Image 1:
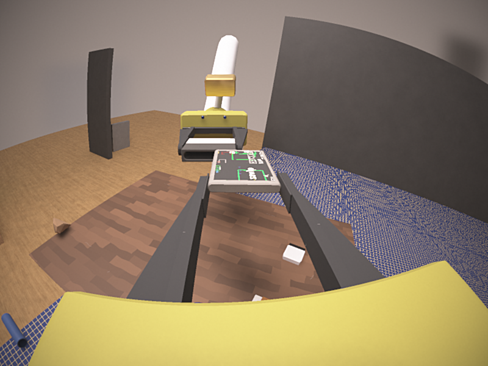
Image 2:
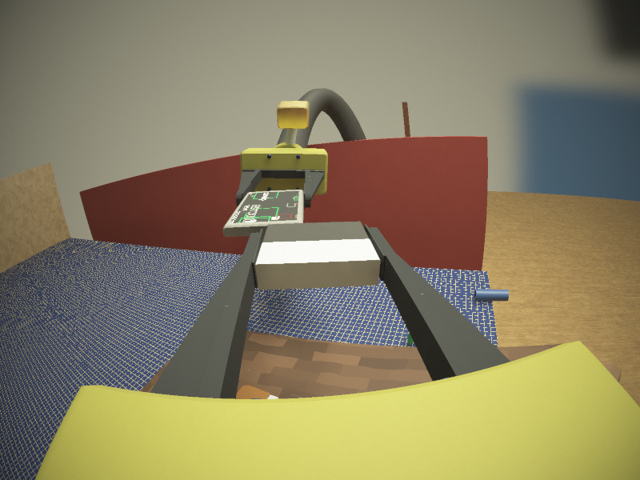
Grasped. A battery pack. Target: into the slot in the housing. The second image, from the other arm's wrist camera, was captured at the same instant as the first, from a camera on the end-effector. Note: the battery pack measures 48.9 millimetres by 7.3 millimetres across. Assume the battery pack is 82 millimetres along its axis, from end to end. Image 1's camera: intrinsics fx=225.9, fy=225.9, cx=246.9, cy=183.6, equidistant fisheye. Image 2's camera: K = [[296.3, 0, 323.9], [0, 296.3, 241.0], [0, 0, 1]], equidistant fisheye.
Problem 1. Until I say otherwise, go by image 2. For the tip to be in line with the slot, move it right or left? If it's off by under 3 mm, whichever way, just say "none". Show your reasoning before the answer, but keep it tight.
Tip at (262, 230), slot at (314, 232)
Gap along the axis ≈ 0.2 mm
Pushed straight in, it lands at (261, 230)
Its miss has a component of 52.7 px left
Scale that way ≈ 1.7 px/mm
Offset = 52.7 / 1.7 = 31.0 mm
Final answer: Right
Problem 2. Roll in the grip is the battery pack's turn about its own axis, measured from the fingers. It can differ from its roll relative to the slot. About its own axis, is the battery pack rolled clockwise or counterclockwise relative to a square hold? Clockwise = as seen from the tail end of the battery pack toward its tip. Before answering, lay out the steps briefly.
Across its tip, its midline runs from (224, 232) to (301, 228)
Square in the fingers, that would run from (223, 229) to (301, 230)
So it's rolled about 4° clockwise
Final answer: Clockwise
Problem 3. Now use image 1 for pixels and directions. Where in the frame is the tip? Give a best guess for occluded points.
(239, 153)
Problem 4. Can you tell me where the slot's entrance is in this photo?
(208, 155)
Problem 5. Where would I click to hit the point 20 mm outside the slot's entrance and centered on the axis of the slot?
(206, 162)
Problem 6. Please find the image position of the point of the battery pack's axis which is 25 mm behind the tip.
(240, 161)
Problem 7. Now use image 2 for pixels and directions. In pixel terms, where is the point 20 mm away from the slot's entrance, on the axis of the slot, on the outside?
(313, 221)
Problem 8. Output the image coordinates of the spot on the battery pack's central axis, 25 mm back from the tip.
(266, 216)
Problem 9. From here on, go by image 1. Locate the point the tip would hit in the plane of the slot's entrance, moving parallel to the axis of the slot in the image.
(239, 153)
